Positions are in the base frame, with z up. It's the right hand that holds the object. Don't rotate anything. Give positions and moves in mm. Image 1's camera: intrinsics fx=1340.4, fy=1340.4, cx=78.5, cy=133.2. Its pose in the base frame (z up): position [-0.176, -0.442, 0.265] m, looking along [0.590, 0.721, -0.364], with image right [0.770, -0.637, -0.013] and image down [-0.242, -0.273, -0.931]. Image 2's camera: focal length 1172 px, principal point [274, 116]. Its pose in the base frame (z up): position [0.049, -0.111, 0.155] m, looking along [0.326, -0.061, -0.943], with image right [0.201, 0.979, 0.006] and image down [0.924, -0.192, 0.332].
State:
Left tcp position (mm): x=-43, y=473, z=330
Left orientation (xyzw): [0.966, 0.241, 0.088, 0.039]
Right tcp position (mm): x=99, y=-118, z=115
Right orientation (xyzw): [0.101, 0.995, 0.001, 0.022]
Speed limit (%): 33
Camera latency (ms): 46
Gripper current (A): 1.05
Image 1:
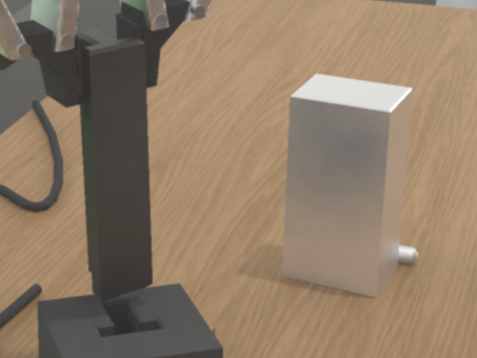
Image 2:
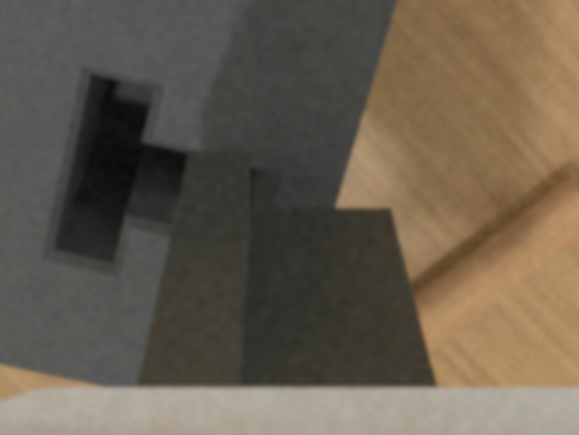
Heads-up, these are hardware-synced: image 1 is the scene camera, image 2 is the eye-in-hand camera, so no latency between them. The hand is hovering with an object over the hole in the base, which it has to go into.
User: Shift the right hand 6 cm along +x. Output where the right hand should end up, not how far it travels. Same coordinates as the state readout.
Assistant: x=159, y=-118, z=115
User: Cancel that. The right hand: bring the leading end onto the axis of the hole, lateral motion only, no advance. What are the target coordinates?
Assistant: x=93, y=-131, z=115
